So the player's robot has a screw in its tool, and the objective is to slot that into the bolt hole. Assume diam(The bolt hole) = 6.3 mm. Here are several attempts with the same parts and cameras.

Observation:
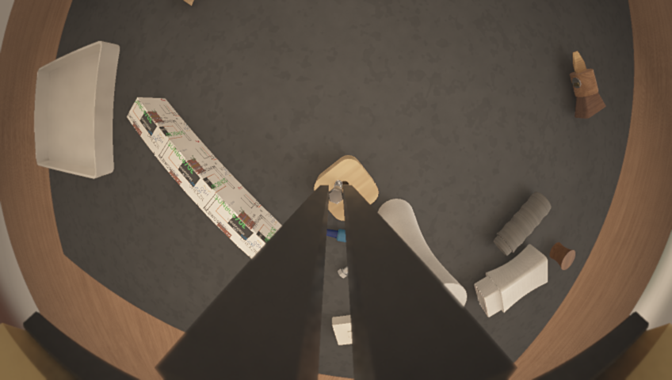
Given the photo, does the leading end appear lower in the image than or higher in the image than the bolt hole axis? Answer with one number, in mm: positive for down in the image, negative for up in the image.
-1.8

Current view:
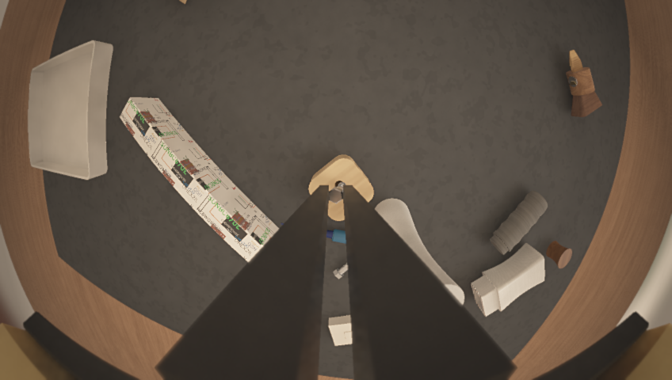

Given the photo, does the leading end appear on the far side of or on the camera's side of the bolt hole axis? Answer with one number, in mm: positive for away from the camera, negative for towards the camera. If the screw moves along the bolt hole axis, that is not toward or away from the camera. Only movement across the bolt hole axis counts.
+0.2
